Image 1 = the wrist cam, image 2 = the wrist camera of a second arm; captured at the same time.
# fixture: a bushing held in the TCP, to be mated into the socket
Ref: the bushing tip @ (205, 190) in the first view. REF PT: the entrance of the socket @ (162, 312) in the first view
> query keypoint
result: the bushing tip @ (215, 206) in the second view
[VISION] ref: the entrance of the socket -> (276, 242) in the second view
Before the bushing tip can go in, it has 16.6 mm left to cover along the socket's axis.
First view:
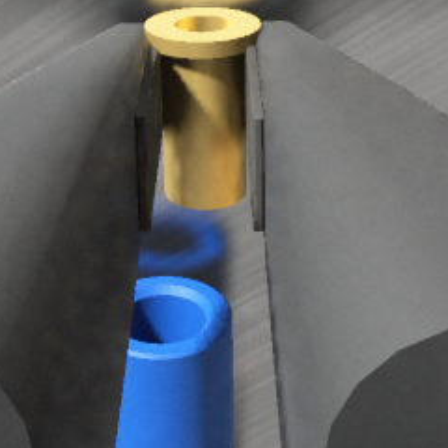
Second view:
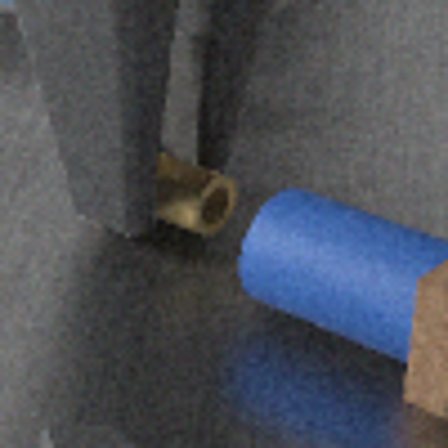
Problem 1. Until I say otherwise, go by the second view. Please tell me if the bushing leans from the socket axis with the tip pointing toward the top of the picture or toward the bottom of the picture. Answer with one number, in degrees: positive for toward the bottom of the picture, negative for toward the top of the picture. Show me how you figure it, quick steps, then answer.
Tip at (215, 206)
10 mm back along its center line: (168, 188)
If it were straight, that would be at (168, 188)
The difference has a component of 0.0 px toward the top of the picture
At about 6.05 px/mm, that's 0.0 / 6.05 = 0.0 mm
Its tail end leans asin(0.0 / 10) = 0° that way
Answer: 0
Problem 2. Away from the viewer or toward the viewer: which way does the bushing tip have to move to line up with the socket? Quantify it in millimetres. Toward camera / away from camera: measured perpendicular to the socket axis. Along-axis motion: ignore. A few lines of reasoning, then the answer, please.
The second view: tip at (215, 206), socket at (276, 242)
The first view: tip at (205, 190), socket at (162, 312)
Let g be the gap along the axis, d the offset away from the second view's camera, and s the offset downward in the second view
s ≈ -1.9 mm
In the second view it looks 11.2 mm out along the axis: 0.86 g - 0.52 d = 11.2
In the first view it looks 6.0 mm across the axis (right is positive): 0.86 d - 0.51 s = 6.0
Solving: g = 16.6 mm, d = 5.8 mm
Answer: Toward, 5.8 mm
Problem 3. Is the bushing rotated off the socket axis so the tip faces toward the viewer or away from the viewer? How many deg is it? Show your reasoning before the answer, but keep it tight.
Tip at (215, 206)
10 mm back along its center line: (168, 188)
If it were straight, that would be at (168, 188)
The difference has a component of 0.1 px away from the viewer
At about 3.48 px/mm, that's 0.1 / 3.48 = 0.0 mm
Its tail end leans asin(0.0 / 10) = 0° that way
Answer: 0°
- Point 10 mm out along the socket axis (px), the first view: (159, 244)
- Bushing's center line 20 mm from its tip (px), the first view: (202, 40)
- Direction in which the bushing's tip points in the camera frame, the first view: [0.03, 0.96, 0.28]
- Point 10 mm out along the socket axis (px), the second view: (224, 222)
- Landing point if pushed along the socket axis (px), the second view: (300, 238)
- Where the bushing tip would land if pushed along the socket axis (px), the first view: (207, 305)
